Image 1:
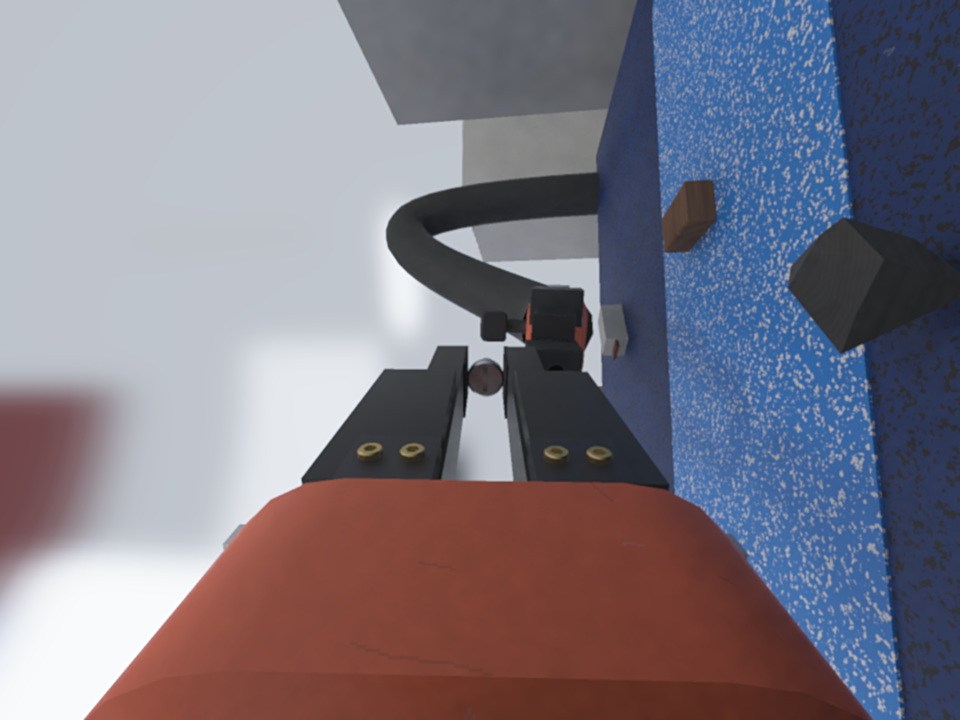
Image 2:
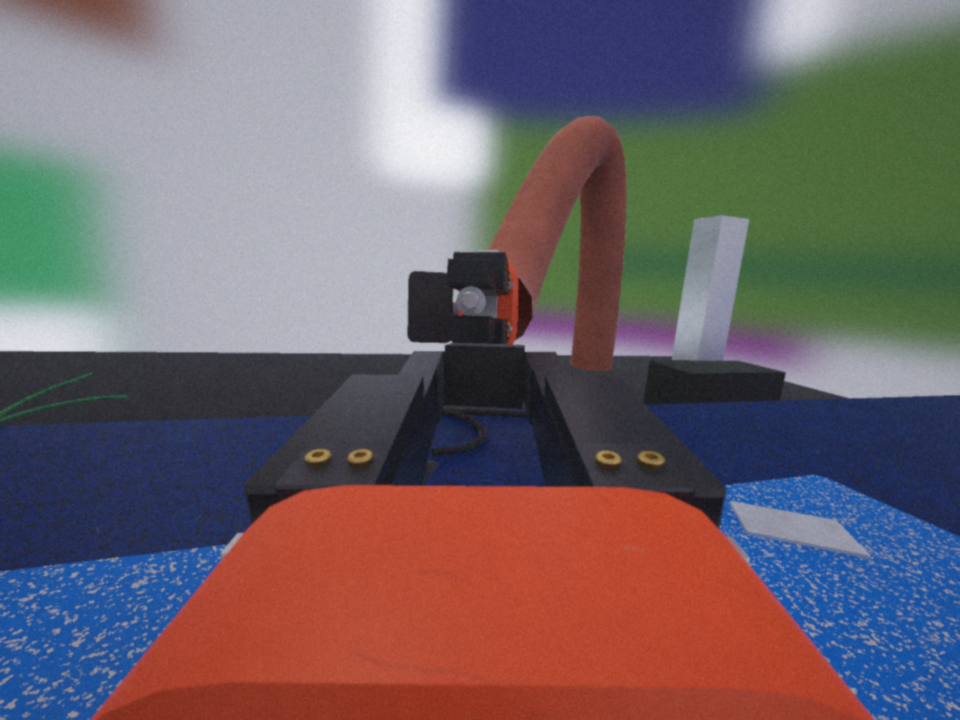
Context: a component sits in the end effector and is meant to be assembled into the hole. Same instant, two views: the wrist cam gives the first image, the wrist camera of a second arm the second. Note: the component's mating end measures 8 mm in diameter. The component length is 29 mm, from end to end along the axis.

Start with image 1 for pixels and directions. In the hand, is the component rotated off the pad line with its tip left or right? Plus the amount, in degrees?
1° right

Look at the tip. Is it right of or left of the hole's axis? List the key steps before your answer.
Tip at [486, 365], hole at [556, 373]
Gap along the axis ≈ 0.6 mm
Pushed straight in, it lands at [486, 364]
Its miss has a component of 65.9 px left
Scale that way ≈ 2.09 px/mm
Offset = 65.9 / 2.09 = 31.5 mm
Final answer: left

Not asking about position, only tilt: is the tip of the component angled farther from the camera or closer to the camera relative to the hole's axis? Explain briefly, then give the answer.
If it were straight, the component would be seen about 19° from end-on
It's seen about 11° from end-on
Its tail end leans 19 - 11 = 8° closer to the camera, so its tip points farther from the camera
Final answer: farther

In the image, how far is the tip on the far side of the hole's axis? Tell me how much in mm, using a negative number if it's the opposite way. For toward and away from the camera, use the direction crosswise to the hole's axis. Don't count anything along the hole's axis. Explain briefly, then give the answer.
Tip at [486, 365], hole at [556, 373]
Gap along the axis ≈ 0.6 mm
Pushed straight in, it lands at [486, 364]
Its miss has a component of 23.8 px closer to the camera
Scale that way ≈ 1.96 px/mm
Offset = 23.8 / 1.96 = 12.1 mm
Final answer: -12.1

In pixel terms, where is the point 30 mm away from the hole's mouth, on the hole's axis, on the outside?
[567, 397]

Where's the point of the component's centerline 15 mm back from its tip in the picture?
[485, 372]

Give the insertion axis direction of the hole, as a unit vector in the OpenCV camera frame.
[0.02, -0.31, 0.95]

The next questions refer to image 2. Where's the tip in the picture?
[470, 300]

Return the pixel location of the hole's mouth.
[476, 372]

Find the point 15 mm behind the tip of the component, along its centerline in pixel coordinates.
[470, 300]

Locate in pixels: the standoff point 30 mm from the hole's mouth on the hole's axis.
[483, 365]

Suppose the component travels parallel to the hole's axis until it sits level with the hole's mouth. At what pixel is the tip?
[470, 300]
